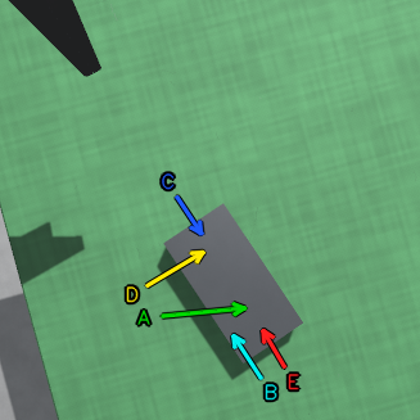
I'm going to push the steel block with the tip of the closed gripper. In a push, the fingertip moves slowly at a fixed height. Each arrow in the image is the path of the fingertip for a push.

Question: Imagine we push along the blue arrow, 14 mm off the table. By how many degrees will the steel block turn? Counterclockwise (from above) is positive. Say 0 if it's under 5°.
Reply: 0
